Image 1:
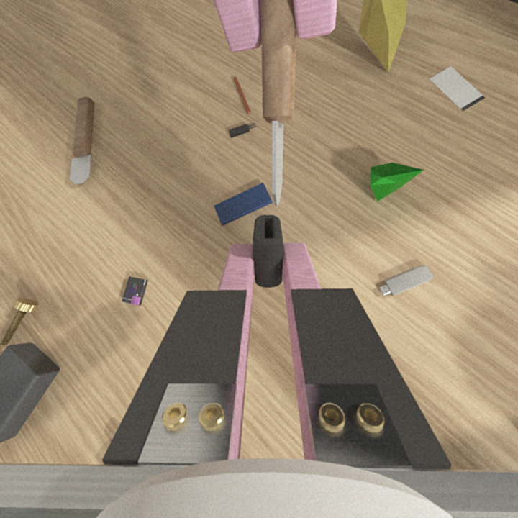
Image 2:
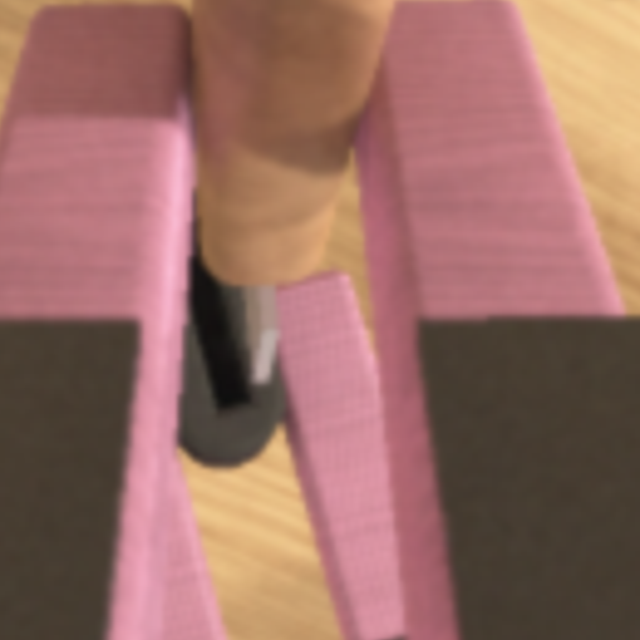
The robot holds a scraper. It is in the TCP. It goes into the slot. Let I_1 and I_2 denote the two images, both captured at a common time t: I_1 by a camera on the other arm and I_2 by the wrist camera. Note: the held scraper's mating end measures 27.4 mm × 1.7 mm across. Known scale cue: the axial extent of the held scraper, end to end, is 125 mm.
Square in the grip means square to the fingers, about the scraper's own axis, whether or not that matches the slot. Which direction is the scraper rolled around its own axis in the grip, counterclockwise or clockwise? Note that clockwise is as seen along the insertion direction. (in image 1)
counterclockwise

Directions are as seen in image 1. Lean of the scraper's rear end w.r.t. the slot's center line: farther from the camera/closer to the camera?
farther

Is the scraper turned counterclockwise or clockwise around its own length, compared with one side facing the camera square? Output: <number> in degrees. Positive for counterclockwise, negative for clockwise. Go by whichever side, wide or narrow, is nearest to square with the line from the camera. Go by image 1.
-7

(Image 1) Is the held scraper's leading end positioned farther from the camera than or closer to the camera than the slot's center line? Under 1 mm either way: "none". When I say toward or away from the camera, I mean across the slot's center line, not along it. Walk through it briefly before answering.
Tip at (277, 204), slot at (268, 226)
Gap along the axis ≈ 13.0 mm
Pushed straight in, it lands at (277, 227)
Its miss has a component of 1.5 px closer to the camera
Scale that way ≈ 0.69 px/mm
Offset = 1.5 / 0.69 = 2.2 mm
Answer: closer

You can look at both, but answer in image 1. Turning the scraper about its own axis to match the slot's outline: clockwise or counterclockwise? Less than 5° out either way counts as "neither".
counterclockwise

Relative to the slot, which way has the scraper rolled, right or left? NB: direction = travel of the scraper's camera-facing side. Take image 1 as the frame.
left

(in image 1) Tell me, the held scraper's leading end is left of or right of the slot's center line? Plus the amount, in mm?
right, 4.9 mm

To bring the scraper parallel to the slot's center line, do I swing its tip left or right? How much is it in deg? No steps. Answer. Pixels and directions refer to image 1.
0°

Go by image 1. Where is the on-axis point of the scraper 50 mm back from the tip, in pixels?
(278, 88)

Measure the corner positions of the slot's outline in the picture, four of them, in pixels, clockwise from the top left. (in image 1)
(264, 216), (272, 216), (273, 237), (264, 237)

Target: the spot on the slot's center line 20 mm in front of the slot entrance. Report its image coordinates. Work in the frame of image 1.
(268, 189)

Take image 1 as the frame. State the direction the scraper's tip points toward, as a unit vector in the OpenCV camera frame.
[0.02, 0.90, 0.44]

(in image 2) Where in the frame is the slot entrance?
(203, 293)

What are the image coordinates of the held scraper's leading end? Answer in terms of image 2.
(246, 283)

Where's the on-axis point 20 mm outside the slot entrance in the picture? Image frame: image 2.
(205, 266)

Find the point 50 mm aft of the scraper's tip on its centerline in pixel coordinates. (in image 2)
(261, 163)

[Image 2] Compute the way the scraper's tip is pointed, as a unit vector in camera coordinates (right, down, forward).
[0.03, 0.37, 0.93]

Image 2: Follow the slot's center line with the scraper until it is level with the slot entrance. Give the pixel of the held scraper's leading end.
(243, 300)

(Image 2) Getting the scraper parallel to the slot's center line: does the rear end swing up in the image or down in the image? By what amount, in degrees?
down, 3°

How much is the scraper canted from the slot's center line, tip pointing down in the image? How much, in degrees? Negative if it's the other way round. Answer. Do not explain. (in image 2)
+3
